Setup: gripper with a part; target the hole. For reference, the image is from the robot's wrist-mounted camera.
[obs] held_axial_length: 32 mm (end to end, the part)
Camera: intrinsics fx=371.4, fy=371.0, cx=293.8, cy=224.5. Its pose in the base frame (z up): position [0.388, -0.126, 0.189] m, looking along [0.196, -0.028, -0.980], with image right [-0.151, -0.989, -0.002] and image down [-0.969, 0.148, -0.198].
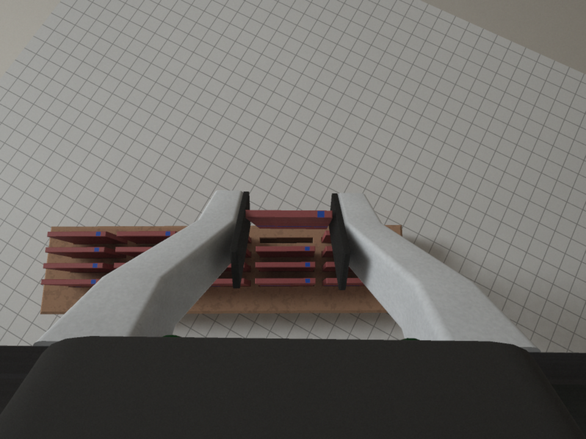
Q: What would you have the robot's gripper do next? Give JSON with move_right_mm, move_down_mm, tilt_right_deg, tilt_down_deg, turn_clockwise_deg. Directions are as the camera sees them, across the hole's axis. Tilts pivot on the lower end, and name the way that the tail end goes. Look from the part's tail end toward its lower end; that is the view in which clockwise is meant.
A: {"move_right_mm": -3.2, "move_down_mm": -0.6, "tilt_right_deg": 2, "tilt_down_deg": -5, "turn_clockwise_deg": -1}
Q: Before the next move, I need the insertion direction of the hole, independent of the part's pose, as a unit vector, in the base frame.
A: [0.00, 0.00, -1.00]
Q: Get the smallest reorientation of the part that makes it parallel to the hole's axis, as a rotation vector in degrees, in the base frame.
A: [3, 5, 0]
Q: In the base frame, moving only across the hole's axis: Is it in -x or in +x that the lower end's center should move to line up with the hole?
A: +x
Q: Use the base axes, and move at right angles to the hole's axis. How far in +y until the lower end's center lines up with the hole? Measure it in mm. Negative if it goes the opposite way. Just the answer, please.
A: 3
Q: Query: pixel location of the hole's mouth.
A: (286, 240)
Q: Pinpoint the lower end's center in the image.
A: (293, 226)
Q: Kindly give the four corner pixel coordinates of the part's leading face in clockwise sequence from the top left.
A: (259, 222), (326, 223), (326, 229), (259, 228)
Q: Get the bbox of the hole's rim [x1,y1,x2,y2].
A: [259, 237, 313, 243]
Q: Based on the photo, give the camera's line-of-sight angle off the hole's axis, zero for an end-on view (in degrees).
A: 9°
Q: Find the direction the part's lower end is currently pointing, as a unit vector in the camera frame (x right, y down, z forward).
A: [0.04, 0.11, 0.99]
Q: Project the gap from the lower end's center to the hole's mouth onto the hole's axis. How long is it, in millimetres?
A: Unclear from nearly end-on: probably 32 to 50 mm. A look from the side would help.
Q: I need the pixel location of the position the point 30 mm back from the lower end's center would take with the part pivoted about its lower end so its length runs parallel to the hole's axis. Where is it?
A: (292, 205)
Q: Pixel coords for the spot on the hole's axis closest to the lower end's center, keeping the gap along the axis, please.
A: (284, 224)
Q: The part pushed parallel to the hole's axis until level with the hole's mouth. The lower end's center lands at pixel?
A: (293, 241)
